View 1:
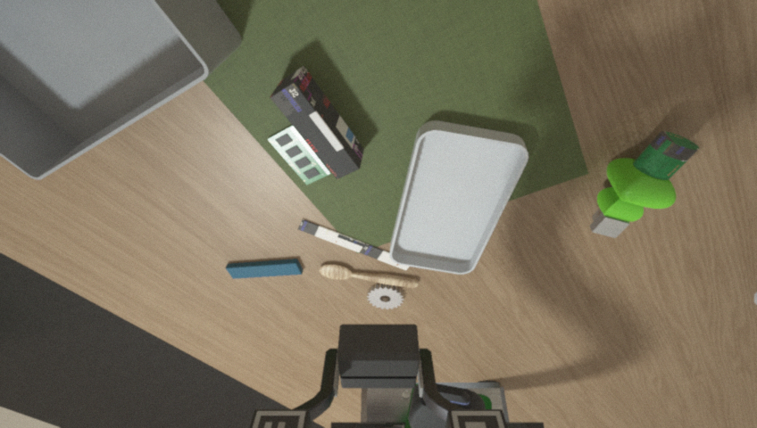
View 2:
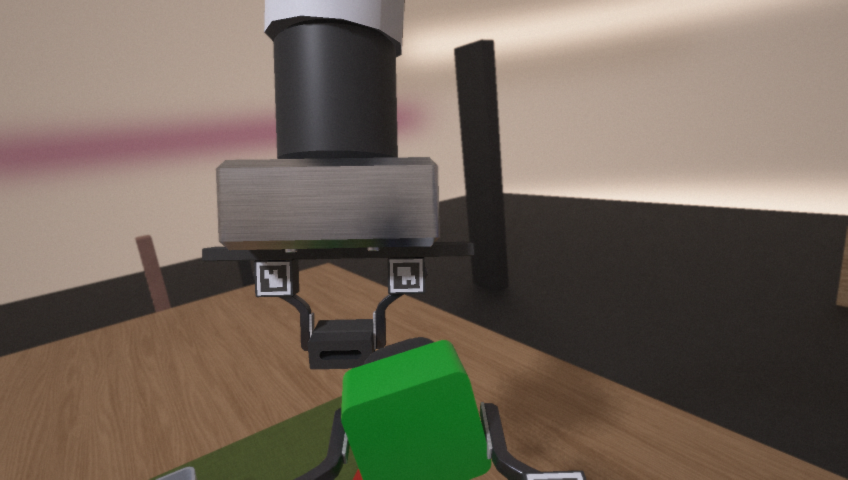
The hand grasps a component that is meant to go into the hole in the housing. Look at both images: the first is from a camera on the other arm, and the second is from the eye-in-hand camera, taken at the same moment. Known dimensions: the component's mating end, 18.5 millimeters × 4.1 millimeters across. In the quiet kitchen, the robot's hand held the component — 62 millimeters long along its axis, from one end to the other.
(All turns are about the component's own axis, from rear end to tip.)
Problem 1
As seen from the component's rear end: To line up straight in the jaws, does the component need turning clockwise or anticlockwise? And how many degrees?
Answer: clockwise, 14°

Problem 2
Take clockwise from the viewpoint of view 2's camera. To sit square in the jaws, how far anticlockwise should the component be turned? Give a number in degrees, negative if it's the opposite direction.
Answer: -14

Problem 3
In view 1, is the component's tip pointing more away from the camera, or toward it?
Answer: toward

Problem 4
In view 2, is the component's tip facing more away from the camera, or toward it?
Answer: away

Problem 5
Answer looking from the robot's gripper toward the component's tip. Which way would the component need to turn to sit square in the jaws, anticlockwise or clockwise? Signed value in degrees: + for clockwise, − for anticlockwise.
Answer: 14

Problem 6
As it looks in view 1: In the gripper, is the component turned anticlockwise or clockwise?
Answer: clockwise
